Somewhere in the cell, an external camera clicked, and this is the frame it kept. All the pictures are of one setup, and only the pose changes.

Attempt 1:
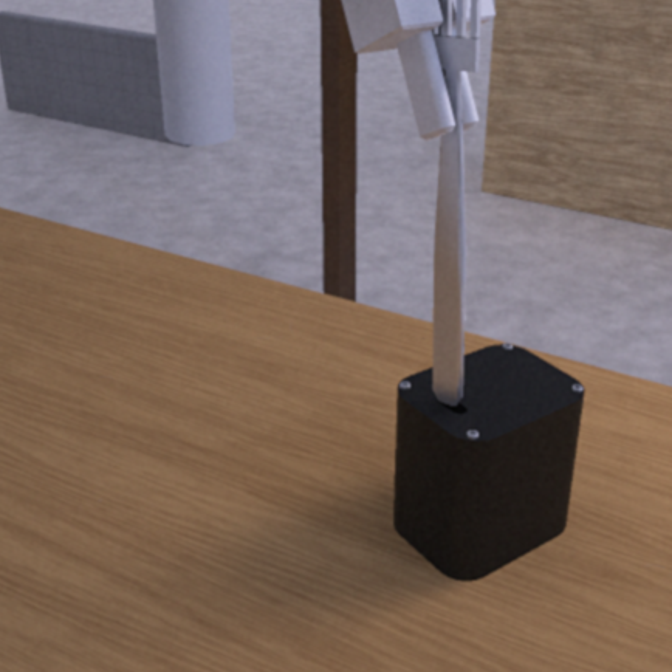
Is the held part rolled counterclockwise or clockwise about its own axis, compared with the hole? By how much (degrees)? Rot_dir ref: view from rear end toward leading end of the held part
14.2° counterclockwise
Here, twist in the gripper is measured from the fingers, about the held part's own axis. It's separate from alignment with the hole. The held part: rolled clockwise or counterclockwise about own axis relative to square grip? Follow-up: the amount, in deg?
14.3° counterclockwise
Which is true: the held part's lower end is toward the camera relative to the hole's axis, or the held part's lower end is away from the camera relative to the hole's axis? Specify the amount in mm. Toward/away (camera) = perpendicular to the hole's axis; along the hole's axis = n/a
1.3 mm toward
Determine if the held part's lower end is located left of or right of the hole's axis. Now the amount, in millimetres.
1.5 mm left
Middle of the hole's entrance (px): (451, 404)

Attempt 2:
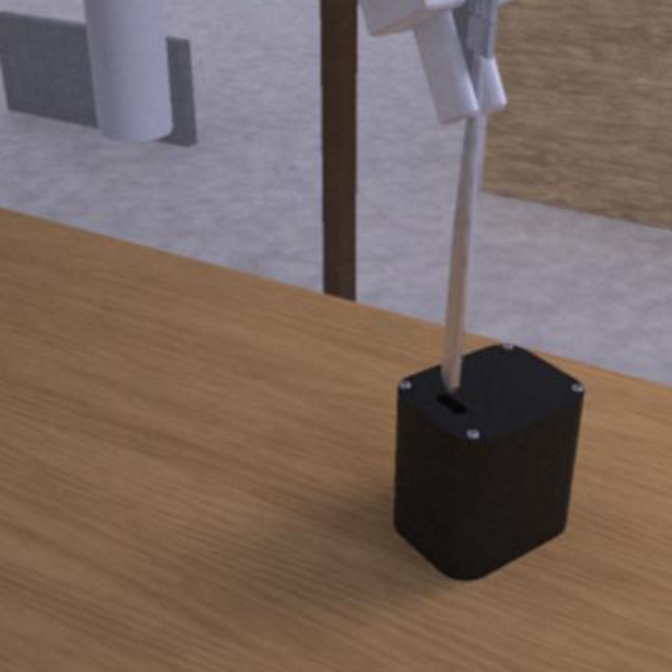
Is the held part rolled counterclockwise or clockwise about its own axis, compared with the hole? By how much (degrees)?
21.8° clockwise
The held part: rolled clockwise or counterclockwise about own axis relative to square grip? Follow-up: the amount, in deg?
27.9° clockwise
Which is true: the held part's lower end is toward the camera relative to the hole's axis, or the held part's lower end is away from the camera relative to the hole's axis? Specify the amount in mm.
3.2 mm toward
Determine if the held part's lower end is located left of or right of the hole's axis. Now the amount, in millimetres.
1.1 mm left
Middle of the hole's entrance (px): (451, 404)
